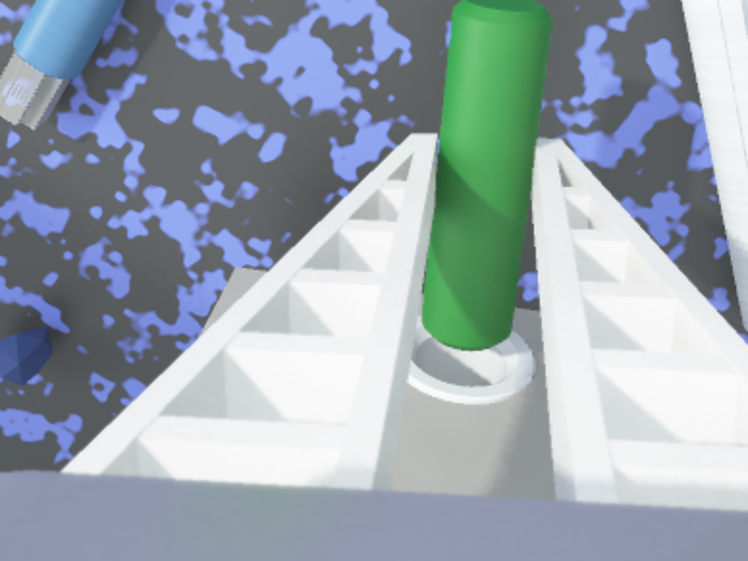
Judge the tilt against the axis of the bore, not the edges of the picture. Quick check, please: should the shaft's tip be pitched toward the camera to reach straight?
No

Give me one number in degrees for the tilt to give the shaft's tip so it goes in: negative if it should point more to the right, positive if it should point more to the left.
+2°

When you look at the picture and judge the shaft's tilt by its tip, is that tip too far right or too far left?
The tip is too far right.
